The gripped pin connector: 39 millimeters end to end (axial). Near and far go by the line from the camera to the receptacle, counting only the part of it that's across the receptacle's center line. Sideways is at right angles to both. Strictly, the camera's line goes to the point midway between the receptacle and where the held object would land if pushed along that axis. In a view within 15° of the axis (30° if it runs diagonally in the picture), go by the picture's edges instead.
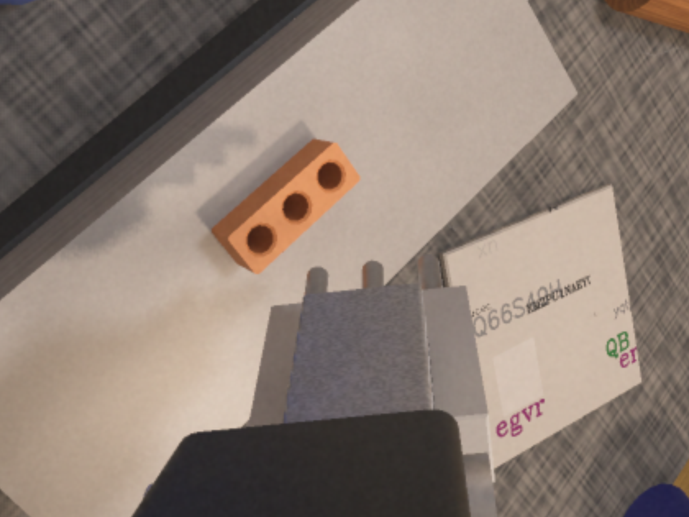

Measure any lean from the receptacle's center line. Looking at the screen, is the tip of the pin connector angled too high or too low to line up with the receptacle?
Too high

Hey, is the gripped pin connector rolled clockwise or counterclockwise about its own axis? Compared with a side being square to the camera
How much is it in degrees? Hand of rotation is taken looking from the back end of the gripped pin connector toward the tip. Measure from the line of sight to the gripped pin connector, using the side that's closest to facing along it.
8° counterclockwise

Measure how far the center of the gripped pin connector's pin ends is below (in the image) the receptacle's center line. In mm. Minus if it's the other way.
4.8

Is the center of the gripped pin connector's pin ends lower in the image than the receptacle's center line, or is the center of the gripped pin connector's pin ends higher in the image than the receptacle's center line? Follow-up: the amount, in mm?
4.8 mm lower

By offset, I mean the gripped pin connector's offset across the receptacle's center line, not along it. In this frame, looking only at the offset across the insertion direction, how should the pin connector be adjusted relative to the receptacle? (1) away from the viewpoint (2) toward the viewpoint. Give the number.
2

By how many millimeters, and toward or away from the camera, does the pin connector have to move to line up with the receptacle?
2.8 mm toward the camera.

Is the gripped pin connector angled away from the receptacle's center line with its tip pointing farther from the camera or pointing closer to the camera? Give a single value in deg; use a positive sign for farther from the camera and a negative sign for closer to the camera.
21

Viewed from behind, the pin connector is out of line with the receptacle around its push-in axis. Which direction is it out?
Clockwise

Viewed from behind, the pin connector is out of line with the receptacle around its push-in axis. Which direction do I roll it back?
Counterclockwise
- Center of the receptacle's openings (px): (296, 207)
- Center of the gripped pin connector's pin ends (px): (372, 270)
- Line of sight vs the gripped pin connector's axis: 30°
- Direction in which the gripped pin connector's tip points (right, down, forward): [0.02, -0.40, 0.92]

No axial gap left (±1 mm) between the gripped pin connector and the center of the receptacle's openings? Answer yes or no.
No
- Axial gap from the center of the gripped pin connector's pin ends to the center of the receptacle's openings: 24.2 mm
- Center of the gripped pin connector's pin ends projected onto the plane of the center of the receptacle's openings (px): (300, 240)
